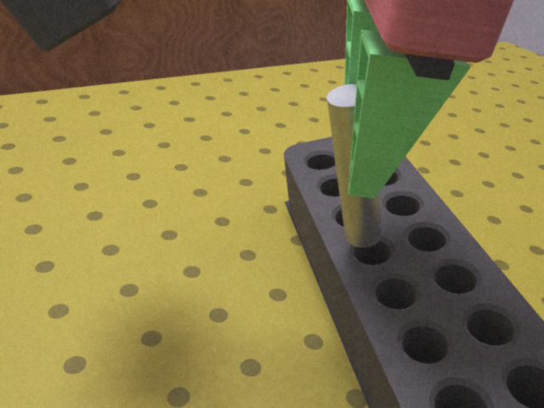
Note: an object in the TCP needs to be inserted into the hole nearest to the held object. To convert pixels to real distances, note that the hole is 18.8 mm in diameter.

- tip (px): (363,234)
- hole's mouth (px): (372,249)
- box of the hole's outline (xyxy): [353, 236, 391, 262]
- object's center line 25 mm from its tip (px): (359,195)
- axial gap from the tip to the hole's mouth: 11 mm
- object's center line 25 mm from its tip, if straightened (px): (363,193)

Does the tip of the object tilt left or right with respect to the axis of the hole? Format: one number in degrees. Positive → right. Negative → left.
4.2

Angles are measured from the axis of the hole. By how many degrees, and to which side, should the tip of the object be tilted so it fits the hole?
4.2° to the left

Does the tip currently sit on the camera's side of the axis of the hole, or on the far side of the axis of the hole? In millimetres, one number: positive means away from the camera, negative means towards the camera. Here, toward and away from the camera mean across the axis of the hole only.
-2

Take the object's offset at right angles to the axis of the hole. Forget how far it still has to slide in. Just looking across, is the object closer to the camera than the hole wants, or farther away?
closer

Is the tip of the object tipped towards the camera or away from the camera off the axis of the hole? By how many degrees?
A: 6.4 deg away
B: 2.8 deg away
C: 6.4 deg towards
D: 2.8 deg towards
B

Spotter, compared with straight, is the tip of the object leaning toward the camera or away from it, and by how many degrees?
Away from the camera, 2.8°
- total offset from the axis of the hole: 5 mm
